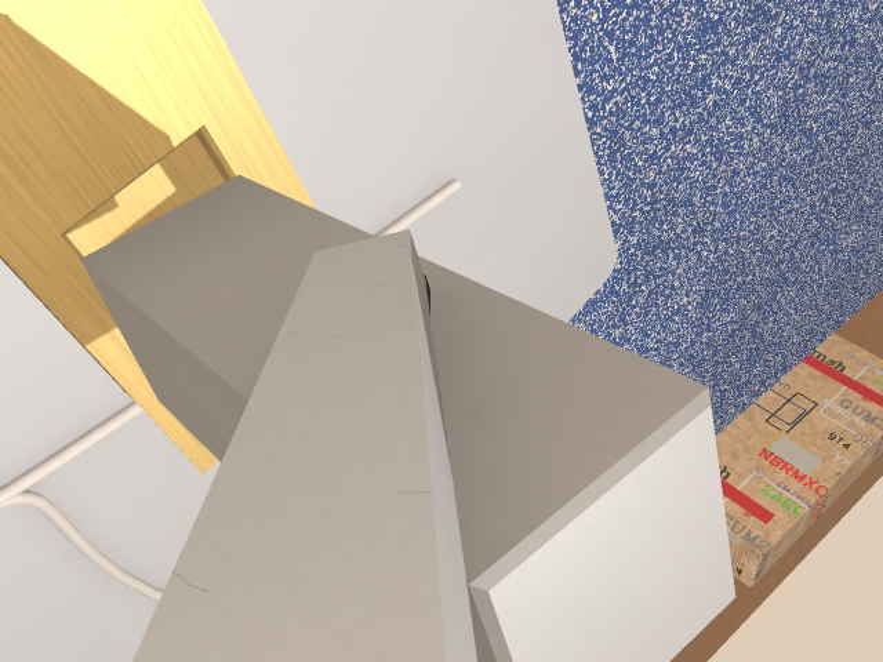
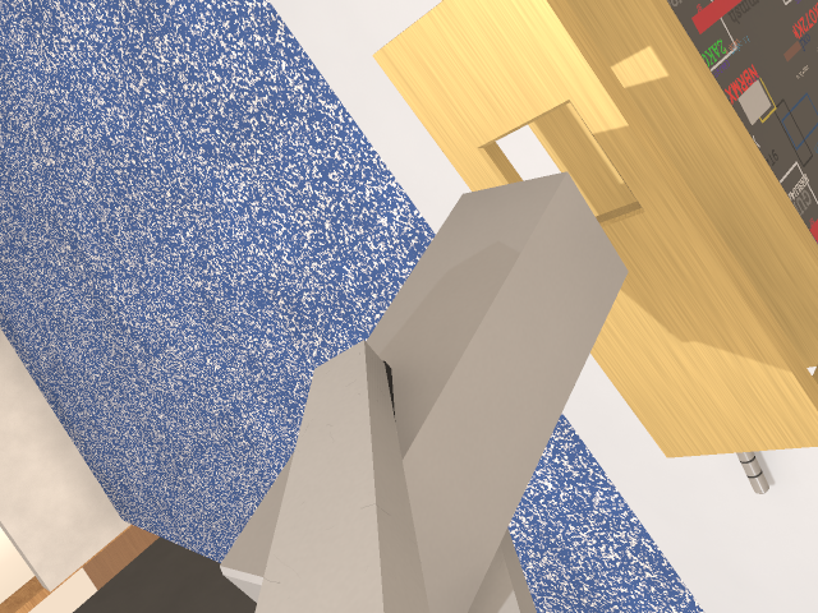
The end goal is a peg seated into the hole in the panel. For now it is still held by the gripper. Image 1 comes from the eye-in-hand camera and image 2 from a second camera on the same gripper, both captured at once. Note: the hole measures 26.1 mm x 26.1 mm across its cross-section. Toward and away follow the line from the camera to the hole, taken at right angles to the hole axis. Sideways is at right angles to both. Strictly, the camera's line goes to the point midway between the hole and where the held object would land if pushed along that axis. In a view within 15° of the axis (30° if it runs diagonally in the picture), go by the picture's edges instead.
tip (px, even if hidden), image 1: (195, 287)
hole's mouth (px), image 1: (179, 241)
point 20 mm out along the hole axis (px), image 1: (242, 289)
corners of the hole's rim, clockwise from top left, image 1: (67, 235), (203, 131), (274, 247), (158, 344)
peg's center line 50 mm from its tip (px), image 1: (382, 419)
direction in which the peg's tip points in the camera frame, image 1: [-0.60, -0.32, 0.74]
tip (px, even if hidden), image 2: (545, 229)
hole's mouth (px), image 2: (557, 178)
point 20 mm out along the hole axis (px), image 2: (511, 233)
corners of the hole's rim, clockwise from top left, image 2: (481, 149), (568, 104), (640, 210), (548, 243)
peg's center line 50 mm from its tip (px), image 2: (431, 432)
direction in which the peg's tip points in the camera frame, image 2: [0.46, -0.72, 0.52]
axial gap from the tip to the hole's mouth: 16 mm
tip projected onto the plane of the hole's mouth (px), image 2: (582, 183)
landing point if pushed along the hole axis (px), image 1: (146, 247)

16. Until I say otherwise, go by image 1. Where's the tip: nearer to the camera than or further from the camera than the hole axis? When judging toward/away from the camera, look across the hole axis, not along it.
nearer

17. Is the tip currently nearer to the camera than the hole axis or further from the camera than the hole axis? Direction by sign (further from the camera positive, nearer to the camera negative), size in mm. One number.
-4

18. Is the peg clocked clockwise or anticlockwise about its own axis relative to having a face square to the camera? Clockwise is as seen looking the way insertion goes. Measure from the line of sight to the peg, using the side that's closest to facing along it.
clockwise

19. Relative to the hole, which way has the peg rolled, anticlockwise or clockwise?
clockwise

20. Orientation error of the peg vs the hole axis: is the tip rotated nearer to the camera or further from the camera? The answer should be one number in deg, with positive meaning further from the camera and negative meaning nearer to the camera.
8

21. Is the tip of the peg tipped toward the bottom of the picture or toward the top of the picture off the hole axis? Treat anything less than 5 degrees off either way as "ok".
ok

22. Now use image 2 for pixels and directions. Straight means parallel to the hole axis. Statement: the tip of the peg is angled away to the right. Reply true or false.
false
